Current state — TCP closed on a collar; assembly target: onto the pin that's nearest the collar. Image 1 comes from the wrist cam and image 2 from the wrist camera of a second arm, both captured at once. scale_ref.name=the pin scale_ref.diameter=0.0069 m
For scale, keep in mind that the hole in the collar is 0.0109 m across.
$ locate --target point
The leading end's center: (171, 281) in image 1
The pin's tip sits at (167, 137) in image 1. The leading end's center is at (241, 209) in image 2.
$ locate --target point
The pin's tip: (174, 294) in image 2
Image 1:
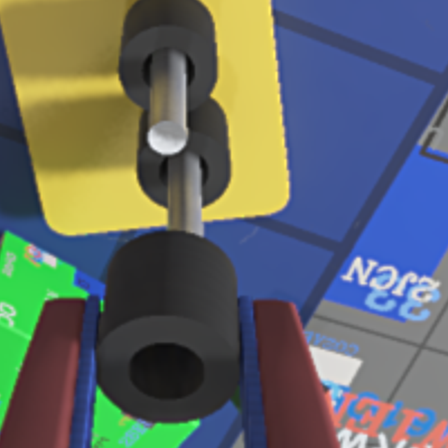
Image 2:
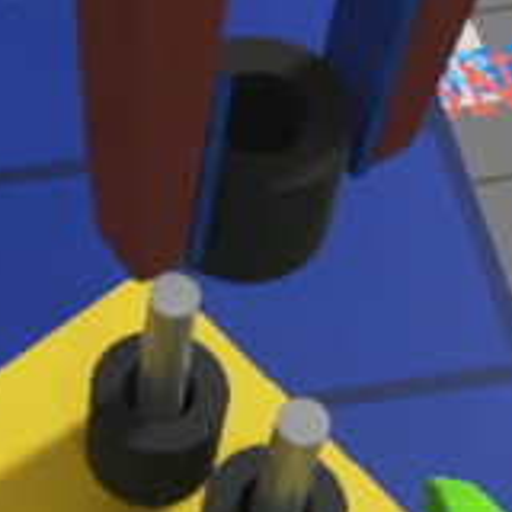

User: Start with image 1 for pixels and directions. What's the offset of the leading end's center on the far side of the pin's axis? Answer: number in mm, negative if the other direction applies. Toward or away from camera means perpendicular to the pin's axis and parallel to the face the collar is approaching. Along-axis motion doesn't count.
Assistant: 8.4
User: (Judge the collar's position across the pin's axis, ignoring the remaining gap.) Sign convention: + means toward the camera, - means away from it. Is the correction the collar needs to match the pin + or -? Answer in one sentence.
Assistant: The correction is +.
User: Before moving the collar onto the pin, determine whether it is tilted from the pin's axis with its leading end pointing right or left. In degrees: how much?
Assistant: Right, 2.1°
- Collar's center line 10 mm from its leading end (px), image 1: (169, 326)
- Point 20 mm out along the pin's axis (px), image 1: (166, 202)
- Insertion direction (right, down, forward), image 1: [0.02, -0.42, 0.91]
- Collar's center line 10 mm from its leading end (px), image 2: (250, 159)
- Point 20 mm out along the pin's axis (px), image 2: (187, 206)
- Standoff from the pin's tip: 28.9 mm
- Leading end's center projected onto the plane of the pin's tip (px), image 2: (215, 338)
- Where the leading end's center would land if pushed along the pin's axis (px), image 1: (172, 177)
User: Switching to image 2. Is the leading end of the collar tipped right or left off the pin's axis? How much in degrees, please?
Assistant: Right, 0.7°
